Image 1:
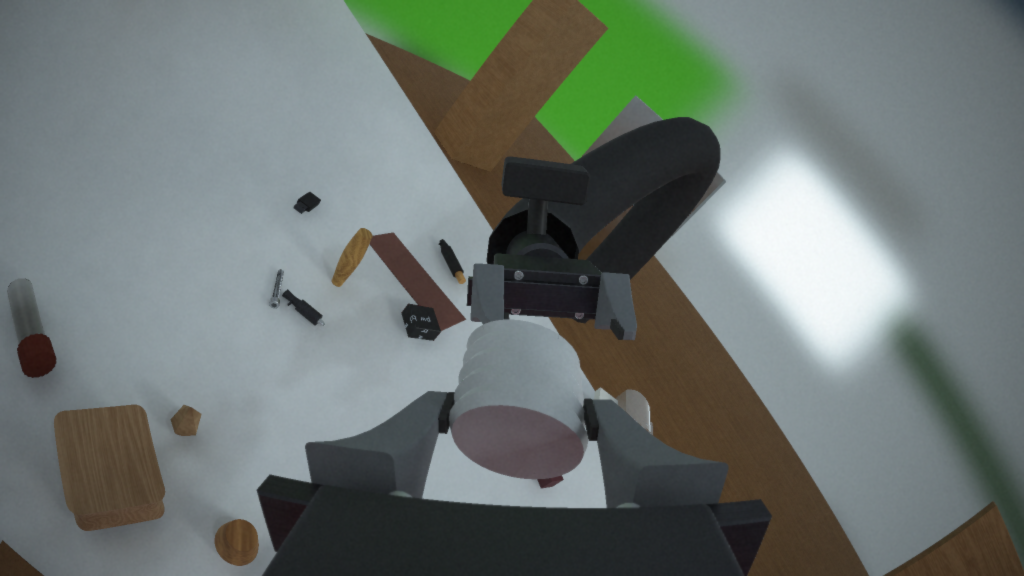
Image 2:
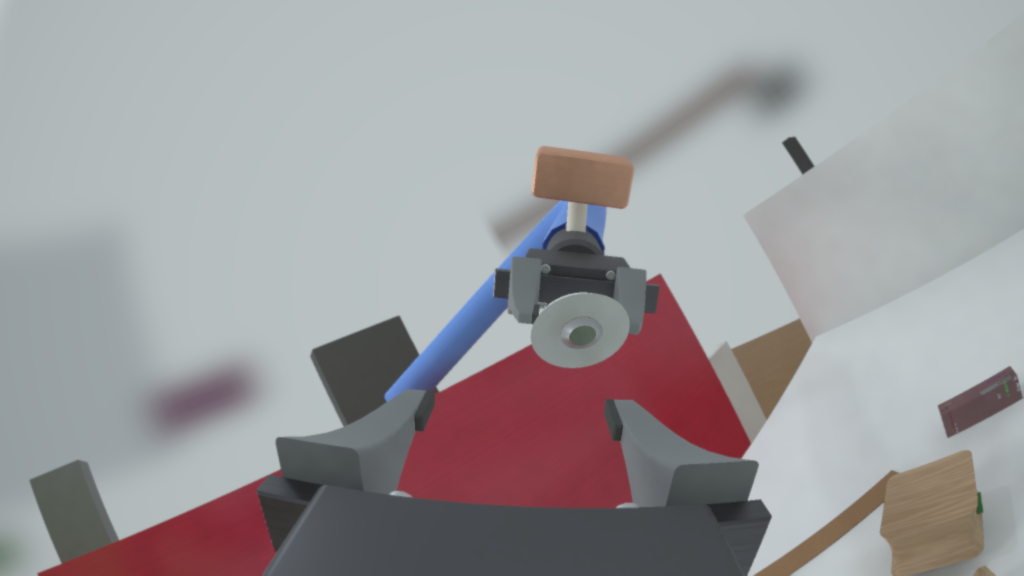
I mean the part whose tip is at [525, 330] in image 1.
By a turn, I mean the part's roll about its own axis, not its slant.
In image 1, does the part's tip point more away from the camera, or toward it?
away

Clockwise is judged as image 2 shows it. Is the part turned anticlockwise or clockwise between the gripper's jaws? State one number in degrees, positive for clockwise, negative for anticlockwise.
-20.2

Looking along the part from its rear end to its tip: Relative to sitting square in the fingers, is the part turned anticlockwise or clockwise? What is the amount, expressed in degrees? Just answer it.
clockwise, 20.2 degrees

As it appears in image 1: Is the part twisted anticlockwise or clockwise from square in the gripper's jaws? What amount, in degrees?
clockwise, 20.2 degrees

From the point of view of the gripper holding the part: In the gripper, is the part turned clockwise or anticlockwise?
clockwise
